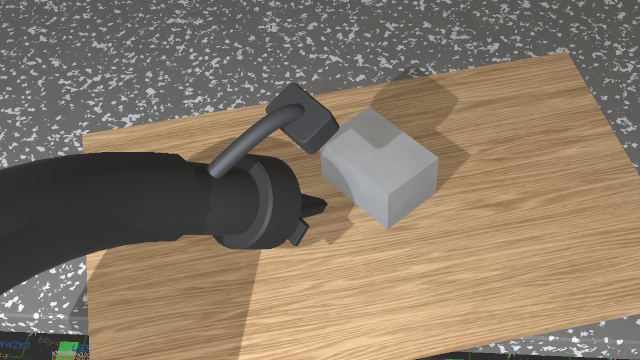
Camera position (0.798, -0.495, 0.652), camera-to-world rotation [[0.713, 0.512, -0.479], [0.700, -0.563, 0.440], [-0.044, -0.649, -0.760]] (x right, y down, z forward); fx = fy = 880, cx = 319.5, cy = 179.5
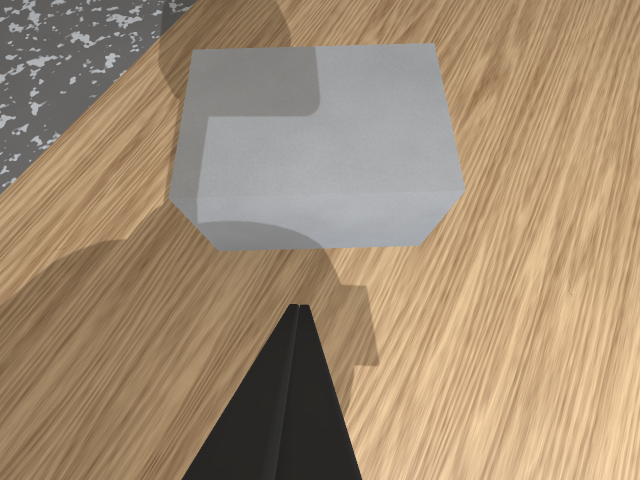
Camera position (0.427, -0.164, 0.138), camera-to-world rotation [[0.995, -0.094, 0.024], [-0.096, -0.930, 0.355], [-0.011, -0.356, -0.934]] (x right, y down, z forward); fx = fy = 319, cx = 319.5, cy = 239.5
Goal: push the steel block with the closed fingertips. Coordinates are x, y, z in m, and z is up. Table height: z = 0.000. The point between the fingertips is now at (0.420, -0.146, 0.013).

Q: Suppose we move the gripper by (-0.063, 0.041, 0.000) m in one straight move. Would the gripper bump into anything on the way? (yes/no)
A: no
